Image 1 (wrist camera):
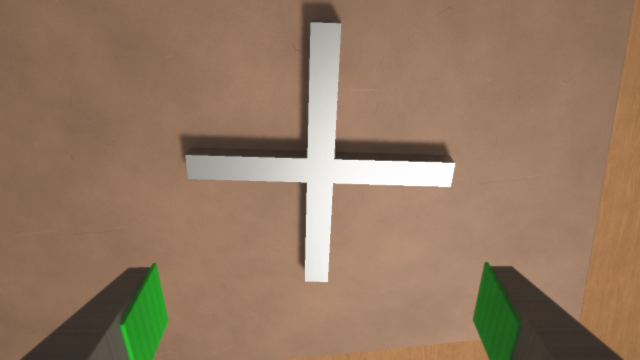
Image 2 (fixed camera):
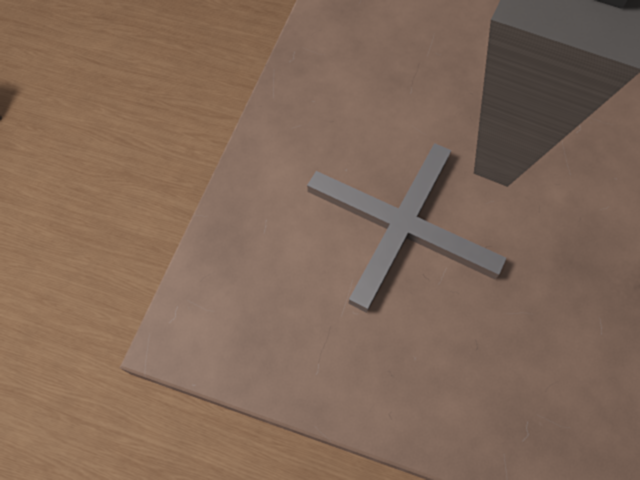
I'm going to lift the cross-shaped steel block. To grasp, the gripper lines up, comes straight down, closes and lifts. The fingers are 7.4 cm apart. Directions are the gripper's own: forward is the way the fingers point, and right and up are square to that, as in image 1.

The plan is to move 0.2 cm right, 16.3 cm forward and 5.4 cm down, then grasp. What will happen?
A finger hits the cross-shaped steel block on the way in.
